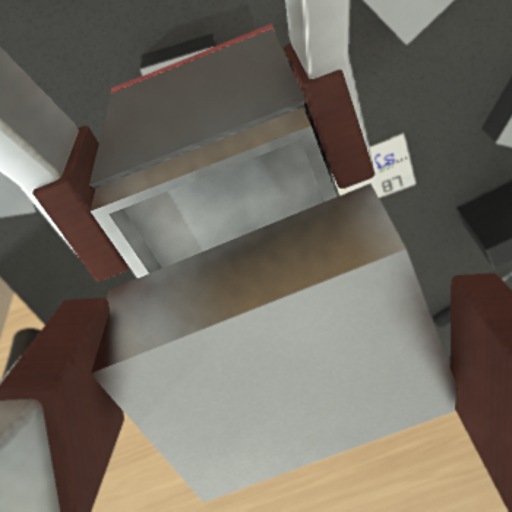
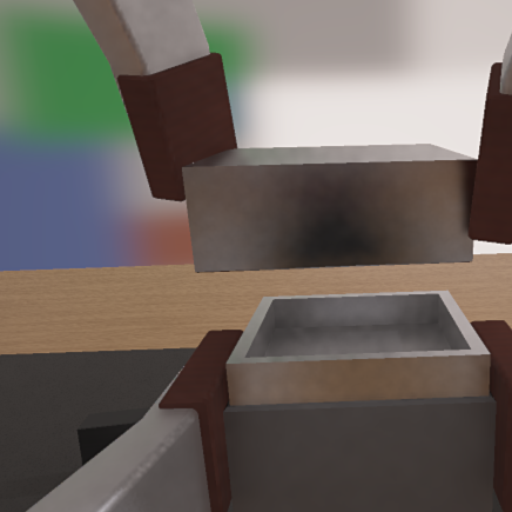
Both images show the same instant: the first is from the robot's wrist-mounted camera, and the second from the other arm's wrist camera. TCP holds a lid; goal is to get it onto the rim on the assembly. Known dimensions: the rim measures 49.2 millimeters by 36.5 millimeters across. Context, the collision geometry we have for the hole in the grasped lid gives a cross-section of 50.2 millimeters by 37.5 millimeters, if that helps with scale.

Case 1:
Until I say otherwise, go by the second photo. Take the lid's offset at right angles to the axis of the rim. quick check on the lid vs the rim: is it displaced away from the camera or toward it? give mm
away from the camera, 10.2 mm
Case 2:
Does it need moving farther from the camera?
No.
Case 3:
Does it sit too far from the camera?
Yes.
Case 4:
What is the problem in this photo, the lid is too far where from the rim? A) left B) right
A
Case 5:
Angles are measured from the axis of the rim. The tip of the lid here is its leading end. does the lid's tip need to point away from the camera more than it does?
no
